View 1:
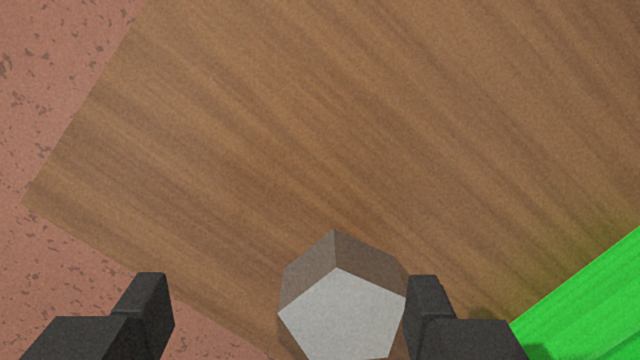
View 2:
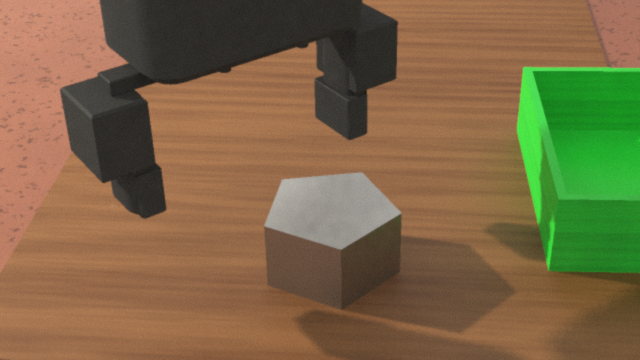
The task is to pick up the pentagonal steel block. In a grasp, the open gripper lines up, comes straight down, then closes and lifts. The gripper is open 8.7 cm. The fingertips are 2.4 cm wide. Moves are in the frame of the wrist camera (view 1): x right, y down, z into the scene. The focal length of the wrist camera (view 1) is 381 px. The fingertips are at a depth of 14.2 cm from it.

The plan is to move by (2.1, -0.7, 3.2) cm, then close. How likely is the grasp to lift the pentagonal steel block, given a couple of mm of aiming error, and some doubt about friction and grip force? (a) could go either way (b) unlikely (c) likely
a
